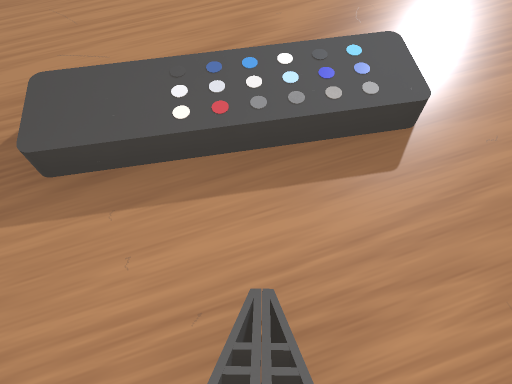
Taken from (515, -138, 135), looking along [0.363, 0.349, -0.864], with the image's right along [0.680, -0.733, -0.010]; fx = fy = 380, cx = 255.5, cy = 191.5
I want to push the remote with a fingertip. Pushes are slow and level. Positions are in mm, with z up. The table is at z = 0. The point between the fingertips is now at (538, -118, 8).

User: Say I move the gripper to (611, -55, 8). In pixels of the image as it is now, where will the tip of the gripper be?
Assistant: (269, 92)

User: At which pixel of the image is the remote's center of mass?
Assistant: (227, 100)

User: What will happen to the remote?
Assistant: It slides, and turns counterclockwise by about 20° (seen from above).

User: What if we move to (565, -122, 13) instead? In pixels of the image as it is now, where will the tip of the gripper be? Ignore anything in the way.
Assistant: (323, 252)

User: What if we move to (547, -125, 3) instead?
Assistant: (294, 306)
